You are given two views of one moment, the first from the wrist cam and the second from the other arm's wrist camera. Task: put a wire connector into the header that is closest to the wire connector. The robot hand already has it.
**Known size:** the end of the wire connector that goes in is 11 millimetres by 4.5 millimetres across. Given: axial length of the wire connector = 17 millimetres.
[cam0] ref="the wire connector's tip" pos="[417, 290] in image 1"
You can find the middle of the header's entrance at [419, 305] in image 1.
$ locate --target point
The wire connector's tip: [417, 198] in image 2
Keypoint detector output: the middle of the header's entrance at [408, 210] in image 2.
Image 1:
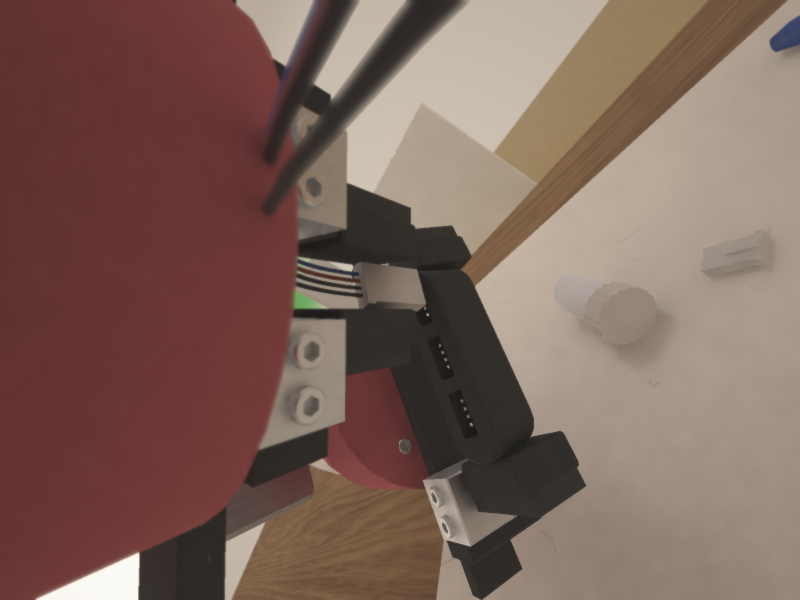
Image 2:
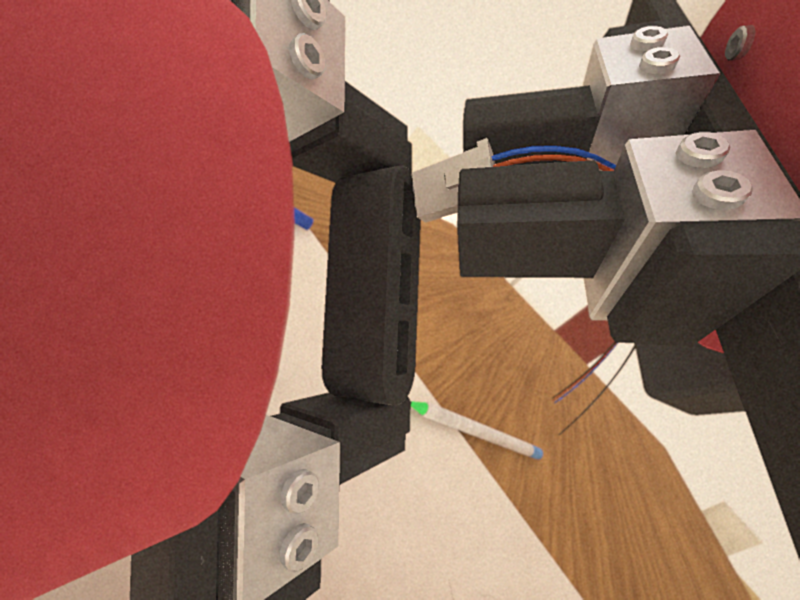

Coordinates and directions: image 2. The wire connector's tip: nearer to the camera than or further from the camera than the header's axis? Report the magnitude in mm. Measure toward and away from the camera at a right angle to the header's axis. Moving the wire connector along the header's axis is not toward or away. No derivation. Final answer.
further, 4 mm
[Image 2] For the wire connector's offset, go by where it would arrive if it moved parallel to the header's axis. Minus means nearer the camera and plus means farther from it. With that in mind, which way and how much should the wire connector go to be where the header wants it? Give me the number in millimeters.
-4 mm
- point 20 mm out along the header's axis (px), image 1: [358, 313]
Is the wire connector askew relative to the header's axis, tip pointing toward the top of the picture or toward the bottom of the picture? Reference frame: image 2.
down
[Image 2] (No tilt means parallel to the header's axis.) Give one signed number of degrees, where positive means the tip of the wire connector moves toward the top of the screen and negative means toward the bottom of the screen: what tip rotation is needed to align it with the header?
9
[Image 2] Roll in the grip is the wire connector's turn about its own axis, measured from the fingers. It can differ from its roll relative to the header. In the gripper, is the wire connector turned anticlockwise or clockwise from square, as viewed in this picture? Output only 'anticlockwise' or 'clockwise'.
anticlockwise
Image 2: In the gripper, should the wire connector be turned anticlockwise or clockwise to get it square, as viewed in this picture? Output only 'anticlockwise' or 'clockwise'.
clockwise
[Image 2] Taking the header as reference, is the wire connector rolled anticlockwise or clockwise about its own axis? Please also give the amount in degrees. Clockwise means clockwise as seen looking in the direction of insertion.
anticlockwise, 1 deg
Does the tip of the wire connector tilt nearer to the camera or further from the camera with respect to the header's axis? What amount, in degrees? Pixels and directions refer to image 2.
nearer, 3 deg
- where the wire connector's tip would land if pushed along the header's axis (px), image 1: [420, 290]
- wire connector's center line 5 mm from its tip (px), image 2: [438, 191]
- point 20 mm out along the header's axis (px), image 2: [500, 197]
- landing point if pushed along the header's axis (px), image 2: [413, 198]
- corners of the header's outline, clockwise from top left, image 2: [404, 179], [414, 189], [412, 238], [401, 232]
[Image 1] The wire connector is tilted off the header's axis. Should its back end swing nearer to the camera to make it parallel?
yes
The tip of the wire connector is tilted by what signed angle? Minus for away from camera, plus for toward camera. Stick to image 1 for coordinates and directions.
+5°
